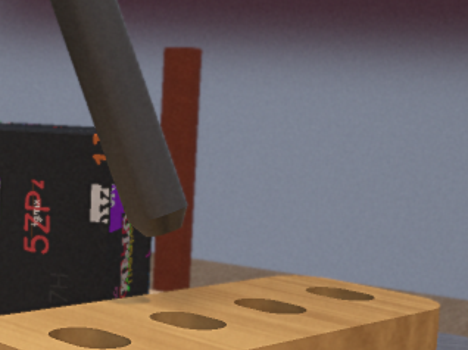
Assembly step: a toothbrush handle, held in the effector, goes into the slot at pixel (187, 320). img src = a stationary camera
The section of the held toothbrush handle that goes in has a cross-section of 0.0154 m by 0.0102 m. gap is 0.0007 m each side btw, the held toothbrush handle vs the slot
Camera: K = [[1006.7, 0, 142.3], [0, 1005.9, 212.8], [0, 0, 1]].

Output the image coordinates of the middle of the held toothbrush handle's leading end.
(163, 231)
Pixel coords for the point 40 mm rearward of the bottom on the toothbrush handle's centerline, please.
(99, 46)
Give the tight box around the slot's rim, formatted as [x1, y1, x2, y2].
[149, 311, 226, 329]
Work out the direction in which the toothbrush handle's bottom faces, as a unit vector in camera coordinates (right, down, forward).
[0.33, 0.94, 0.11]
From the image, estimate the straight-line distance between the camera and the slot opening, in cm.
20.1 cm
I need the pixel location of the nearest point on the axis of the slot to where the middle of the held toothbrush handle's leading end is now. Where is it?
(191, 239)
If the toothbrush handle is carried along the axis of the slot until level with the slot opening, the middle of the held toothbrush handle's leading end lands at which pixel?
(160, 308)
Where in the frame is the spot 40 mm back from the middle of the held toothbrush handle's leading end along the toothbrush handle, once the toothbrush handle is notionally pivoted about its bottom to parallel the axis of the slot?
(173, 35)
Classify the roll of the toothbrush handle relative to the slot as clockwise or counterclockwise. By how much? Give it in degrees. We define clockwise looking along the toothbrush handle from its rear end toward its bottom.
clockwise, 13 degrees
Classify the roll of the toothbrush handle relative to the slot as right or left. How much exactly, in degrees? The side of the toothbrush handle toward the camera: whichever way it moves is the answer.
left, 13 degrees
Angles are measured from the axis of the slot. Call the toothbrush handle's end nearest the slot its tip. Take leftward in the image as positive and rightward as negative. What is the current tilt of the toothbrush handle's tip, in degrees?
-22°
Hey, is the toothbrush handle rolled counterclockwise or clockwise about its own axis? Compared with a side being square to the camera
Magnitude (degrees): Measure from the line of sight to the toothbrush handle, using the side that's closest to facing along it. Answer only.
counterclockwise, 29 degrees
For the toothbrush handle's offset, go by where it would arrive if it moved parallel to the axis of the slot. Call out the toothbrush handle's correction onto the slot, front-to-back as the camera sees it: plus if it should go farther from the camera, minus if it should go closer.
-9.6 mm
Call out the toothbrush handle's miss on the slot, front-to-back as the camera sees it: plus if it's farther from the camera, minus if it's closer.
+9.6 mm
